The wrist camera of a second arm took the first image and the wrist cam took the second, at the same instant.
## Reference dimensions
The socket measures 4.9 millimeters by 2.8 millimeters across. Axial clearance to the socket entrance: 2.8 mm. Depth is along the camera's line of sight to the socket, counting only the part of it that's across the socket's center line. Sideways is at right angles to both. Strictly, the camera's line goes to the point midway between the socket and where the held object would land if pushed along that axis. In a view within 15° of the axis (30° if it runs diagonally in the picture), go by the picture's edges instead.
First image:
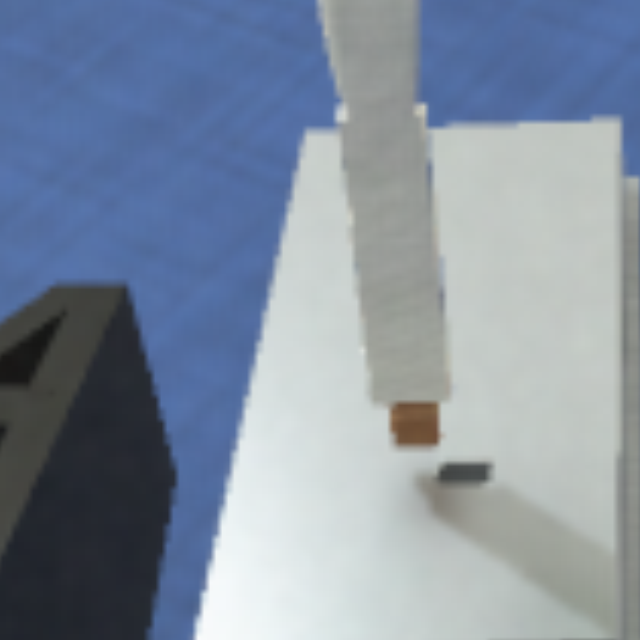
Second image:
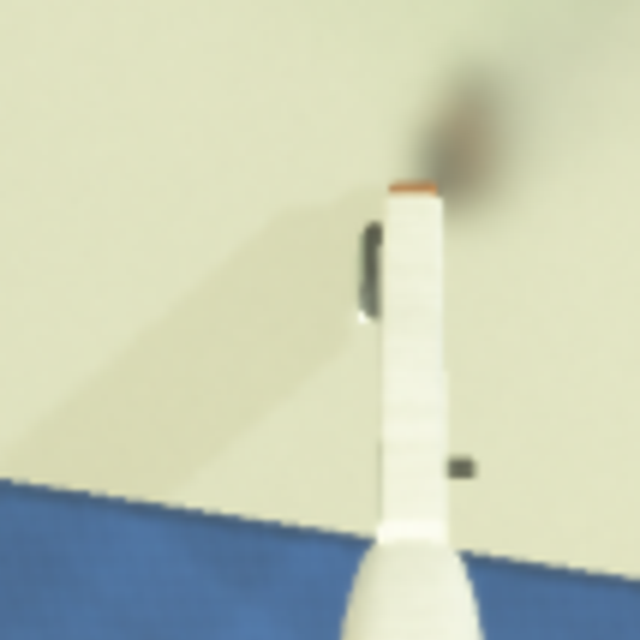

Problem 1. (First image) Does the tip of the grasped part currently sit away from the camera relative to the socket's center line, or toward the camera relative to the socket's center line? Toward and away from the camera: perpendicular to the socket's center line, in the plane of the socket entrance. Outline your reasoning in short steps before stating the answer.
The first image: tip at (417, 442), socket at (463, 472)
The second image: tip at (411, 223), socket at (388, 276)
Let g be the gap along the axis, d the offset away from the first image's camera, and s the offset to the right in the first image
s ≈ -3.8 mm
In the first image it looks 3.4 mm out along the axis: 0.73 g + 0.69 d + 0.01 s = 3.4
In the second image it looks -2.6 mm out along the axis: 0.46 g - 0.46 d + 0.76 s = -2.6
Solving: g = 2.7 mm, d = 2.1 mm
=> Away
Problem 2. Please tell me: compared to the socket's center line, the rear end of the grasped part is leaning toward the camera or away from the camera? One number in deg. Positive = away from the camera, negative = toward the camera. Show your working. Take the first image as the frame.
Tip at (417, 442)
30 mm back along its center line: (384, 142)
If it were straight, that would be at (372, 178)
The difference has a component of 39.6 px away from the camera
At about 6.74 px/mm, that's 39.6 / 6.74 = 5.9 mm
Its rear end leans asin(5.9 / 30) = 11° that way, so its tip points toward the camera
=> 11
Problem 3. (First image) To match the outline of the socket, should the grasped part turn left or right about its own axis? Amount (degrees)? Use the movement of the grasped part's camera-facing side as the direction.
Left, 3°
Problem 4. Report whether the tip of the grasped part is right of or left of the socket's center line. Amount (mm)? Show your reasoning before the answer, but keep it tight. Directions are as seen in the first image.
Tip at (417, 442), socket at (463, 472)
Gap along the axis ≈ 2.8 mm
Pushed straight in, it lands at (420, 463)
Its miss has a component of 41.1 px left
Scale that way ≈ 10.83 px/mm
Offset = 41.1 / 10.83 = 3.8 mm
=> Left, 3.8 mm
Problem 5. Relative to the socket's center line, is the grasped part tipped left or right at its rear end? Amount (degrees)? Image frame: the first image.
Right, 3°
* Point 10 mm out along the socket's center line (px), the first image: (451, 392)
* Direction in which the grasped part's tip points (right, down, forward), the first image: [0.03, 0.88, 0.48]
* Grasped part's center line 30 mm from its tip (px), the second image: (411, 566)
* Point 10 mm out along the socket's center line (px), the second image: (343, 371)
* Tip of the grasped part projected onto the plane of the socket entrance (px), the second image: (423, 199)
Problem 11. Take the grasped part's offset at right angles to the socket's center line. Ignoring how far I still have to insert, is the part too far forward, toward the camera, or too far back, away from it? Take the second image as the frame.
It's too far forward.
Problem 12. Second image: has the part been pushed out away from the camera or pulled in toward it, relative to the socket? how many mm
pulled in toward the camera, 4.4 mm
